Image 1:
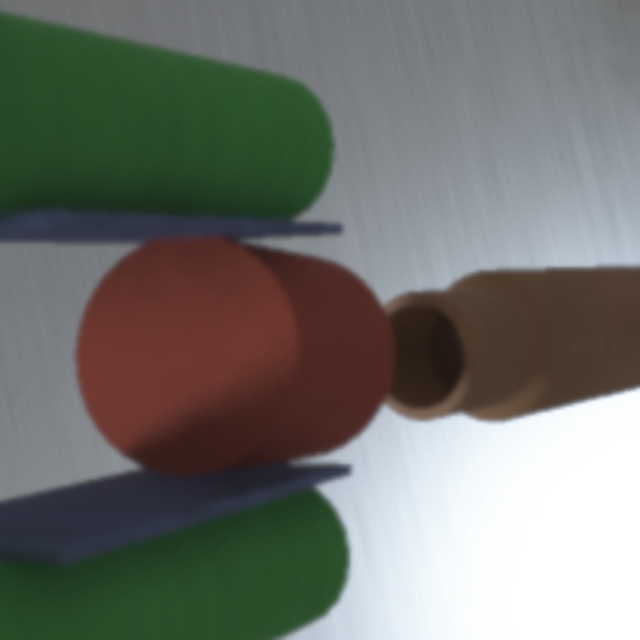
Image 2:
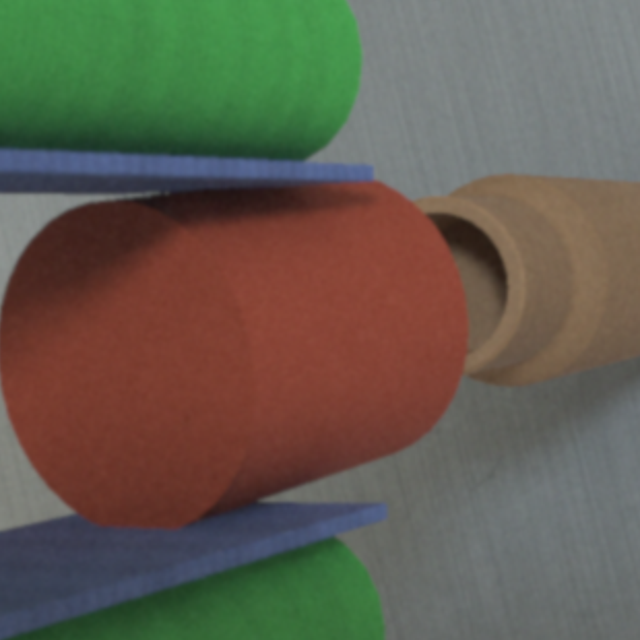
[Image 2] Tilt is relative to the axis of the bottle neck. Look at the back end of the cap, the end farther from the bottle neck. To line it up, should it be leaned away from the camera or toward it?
Toward it
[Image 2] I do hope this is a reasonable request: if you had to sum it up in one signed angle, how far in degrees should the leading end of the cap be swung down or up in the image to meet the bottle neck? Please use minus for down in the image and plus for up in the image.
-4°
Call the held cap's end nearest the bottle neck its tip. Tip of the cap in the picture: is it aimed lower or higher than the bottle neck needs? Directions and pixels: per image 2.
higher
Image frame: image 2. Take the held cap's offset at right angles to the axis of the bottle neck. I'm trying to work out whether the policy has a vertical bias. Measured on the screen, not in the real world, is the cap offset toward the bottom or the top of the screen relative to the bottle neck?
Bottom
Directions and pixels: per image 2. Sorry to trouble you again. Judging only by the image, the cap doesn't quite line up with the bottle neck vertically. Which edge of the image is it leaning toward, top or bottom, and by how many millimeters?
Bottom, 1.3 mm
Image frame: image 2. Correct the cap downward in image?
No
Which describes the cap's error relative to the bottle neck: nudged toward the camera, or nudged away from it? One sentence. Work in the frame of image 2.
It's nudged toward the camera.
